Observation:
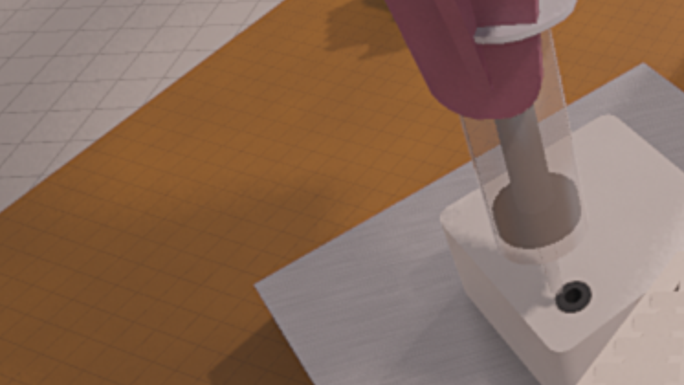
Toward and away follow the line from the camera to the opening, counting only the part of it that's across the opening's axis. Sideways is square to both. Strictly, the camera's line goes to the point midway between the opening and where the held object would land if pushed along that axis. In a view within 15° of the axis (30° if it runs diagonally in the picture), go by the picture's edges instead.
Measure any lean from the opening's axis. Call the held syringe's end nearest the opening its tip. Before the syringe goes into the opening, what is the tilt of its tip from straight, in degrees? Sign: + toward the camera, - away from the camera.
+5°

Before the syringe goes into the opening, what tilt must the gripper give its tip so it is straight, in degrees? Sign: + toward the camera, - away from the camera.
-5°

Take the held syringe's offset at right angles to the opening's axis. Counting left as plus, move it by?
-3.9 mm

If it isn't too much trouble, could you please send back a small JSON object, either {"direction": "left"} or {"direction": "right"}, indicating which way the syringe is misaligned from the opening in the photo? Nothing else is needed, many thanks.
{"direction": "left"}

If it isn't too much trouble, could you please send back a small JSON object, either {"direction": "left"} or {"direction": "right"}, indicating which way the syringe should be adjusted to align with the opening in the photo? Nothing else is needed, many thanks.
{"direction": "right"}
